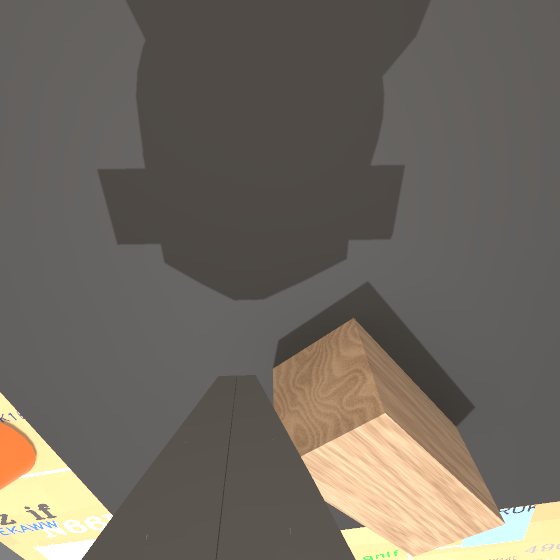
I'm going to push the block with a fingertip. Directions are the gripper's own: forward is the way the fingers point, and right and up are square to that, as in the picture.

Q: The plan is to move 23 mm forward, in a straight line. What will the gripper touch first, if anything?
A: Nothing
